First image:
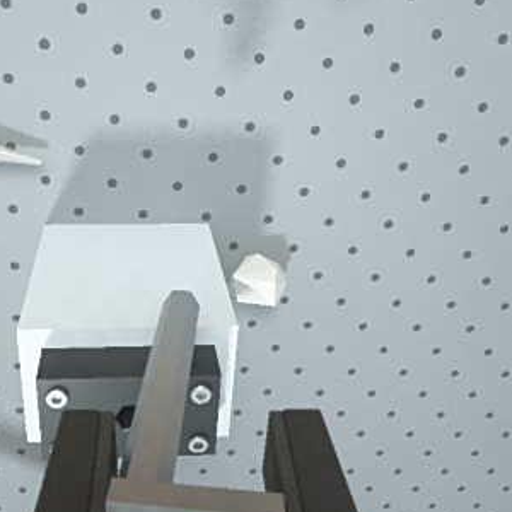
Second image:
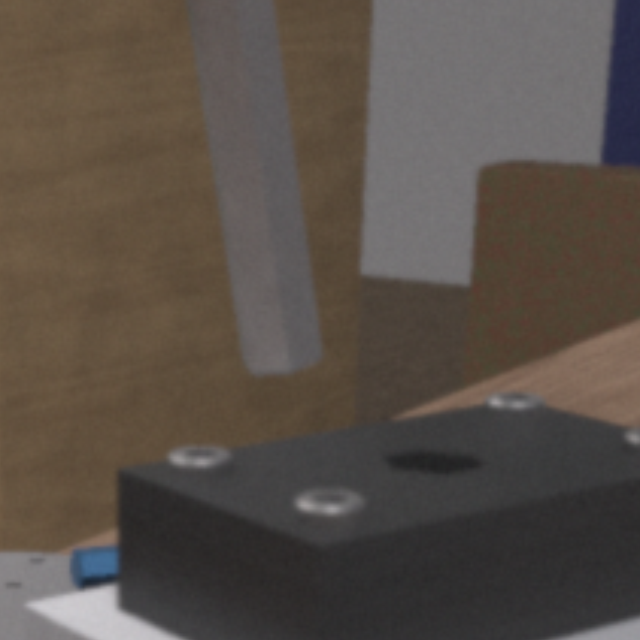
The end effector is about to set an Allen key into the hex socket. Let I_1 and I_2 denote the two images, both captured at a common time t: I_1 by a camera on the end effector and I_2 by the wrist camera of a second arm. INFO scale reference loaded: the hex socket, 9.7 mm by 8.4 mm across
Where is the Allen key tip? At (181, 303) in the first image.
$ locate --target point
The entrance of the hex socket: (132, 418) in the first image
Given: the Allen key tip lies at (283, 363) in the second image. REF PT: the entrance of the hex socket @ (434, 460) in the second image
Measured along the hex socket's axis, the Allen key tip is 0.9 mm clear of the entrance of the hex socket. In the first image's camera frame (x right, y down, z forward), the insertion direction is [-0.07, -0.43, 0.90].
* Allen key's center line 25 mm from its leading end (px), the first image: (169, 362)
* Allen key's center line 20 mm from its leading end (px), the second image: (256, 185)
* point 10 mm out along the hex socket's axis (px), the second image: (441, 353)
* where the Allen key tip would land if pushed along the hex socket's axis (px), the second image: (283, 372)
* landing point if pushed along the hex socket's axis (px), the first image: (181, 301)
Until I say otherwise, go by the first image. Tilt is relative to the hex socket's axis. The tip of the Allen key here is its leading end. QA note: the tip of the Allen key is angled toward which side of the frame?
Right
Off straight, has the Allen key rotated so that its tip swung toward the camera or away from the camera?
Away from the camera
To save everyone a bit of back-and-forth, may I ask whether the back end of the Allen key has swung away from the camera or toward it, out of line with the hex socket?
Toward
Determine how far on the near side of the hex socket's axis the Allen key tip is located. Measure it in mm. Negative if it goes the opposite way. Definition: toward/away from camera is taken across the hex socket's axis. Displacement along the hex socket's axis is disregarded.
37.2
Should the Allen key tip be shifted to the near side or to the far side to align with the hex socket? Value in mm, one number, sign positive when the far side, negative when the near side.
37.2
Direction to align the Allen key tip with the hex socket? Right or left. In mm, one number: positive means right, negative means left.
-15.4
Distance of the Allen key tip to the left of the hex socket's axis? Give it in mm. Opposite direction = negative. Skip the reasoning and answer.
-15.4
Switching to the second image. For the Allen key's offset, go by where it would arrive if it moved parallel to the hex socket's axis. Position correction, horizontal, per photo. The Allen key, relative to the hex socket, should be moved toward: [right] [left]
Right
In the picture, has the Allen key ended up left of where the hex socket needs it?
Yes
